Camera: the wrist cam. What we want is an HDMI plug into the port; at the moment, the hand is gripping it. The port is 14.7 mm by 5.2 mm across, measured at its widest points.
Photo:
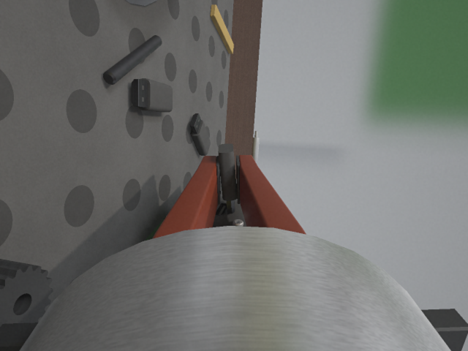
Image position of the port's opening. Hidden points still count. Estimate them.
[222, 209]
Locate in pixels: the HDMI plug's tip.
[231, 208]
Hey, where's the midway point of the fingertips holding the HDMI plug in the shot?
[228, 174]
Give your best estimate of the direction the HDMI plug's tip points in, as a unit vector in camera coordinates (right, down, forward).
[0.08, 0.92, 0.38]
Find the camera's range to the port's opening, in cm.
18.6 cm
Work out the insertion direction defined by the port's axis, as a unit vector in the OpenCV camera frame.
[0.02, 0.92, 0.39]
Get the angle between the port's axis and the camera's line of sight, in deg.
61°
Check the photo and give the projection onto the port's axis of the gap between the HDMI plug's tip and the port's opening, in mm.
1.3 mm
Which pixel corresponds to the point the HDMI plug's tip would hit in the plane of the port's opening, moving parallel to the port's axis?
[231, 210]
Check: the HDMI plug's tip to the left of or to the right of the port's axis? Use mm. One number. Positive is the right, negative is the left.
5.4
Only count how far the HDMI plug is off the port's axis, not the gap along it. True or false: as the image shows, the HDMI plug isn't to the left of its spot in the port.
True
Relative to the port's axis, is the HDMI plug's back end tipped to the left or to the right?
left
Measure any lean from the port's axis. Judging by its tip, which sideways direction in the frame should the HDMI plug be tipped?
Left
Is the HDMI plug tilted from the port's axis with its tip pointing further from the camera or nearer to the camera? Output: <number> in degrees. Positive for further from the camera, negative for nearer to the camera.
-1
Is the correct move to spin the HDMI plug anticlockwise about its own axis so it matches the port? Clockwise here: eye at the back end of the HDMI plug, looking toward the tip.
no
